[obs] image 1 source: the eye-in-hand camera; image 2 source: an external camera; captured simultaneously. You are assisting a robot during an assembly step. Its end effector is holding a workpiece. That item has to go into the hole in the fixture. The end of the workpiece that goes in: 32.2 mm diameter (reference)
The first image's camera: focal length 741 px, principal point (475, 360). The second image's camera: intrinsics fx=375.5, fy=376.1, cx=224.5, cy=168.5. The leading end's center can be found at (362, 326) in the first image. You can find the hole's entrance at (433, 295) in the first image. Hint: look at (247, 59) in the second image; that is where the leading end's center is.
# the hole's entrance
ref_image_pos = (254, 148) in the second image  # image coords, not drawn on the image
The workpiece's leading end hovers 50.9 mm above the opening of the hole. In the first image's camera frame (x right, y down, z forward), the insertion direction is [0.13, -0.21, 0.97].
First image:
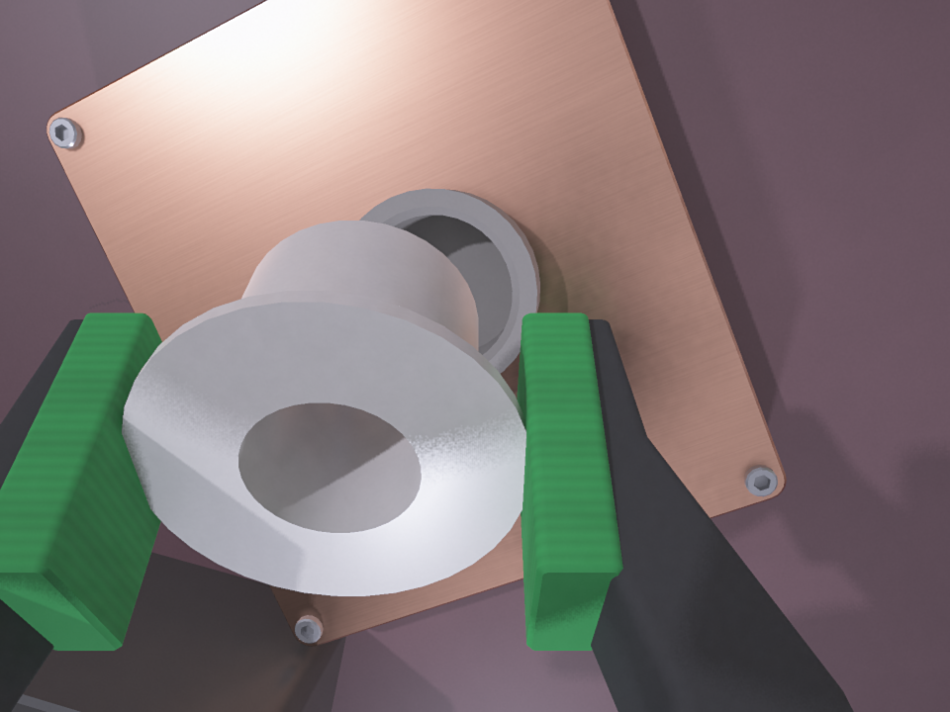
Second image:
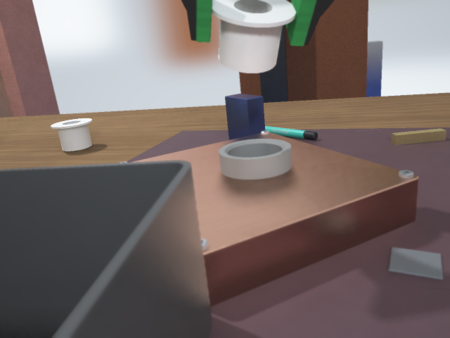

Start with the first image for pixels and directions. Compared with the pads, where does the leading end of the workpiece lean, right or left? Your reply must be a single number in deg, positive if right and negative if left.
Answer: 0

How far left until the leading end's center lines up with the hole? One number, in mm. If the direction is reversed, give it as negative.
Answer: 0

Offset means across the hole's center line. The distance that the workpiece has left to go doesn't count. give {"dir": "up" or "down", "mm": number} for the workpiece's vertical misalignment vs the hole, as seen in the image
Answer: {"dir": "up", "mm": 2}

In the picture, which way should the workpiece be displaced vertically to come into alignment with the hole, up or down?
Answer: Down

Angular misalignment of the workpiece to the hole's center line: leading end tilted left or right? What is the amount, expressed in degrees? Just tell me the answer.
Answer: Left, 7 degrees

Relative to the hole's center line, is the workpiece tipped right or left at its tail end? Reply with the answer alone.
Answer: Right

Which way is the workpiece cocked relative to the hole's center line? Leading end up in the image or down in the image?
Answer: Up

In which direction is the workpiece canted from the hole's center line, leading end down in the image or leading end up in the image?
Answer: Up

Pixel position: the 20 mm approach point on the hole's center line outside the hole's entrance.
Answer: (411, 308)

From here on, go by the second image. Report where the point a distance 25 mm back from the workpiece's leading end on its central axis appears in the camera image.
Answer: (252, 13)

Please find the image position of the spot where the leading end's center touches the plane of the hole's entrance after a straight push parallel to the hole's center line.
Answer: (254, 147)

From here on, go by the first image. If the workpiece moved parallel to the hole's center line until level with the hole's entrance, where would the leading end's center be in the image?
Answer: (432, 286)
